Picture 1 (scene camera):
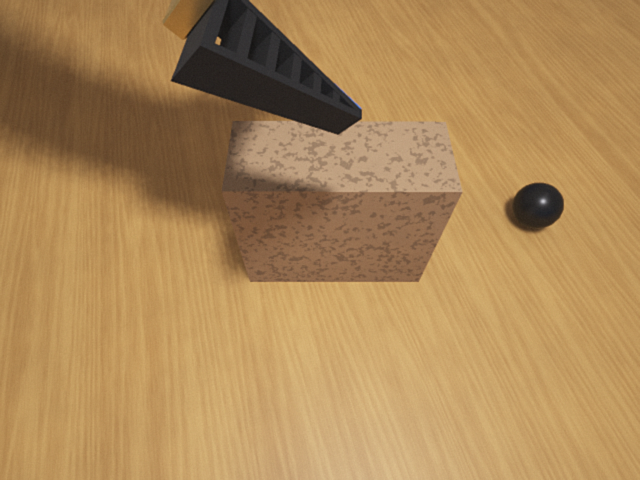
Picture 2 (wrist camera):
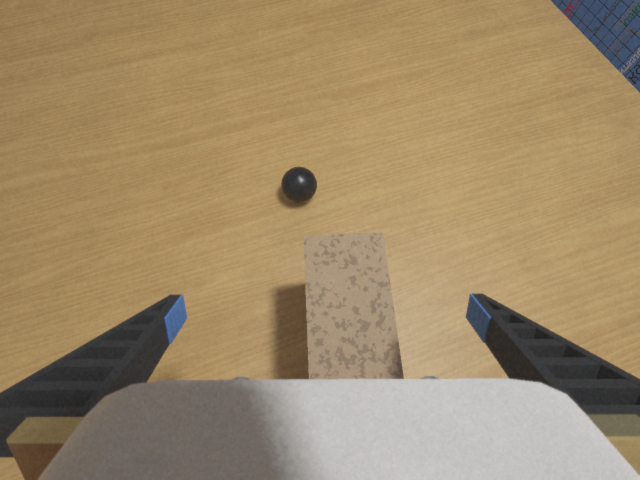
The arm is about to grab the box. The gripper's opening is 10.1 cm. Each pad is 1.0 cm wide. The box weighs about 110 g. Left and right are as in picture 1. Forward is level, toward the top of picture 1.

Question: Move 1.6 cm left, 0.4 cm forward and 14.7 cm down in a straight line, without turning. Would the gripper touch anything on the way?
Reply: Yes
